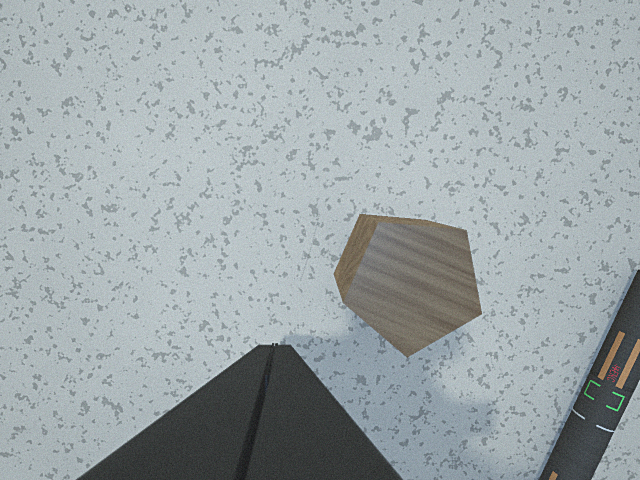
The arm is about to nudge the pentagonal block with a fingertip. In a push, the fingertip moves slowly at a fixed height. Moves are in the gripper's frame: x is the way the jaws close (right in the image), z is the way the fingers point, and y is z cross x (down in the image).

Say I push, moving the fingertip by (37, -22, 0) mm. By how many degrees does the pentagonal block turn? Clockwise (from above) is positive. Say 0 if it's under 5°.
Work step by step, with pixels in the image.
The push goes from (275, 360) to (387, 296).
In the image, it goes mostly right.
The center of mass is at (399, 271). Projected to the push's height, it's at (407, 279).
The push's line passes through the center of mass.
Pushing right, through the center of mass, slides it with almost no turn.
Answer: 0

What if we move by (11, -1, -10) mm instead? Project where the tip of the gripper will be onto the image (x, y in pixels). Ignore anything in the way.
(306, 370)

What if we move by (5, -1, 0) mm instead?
(291, 357)

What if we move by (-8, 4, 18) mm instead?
(256, 351)

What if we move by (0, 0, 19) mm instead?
(278, 340)
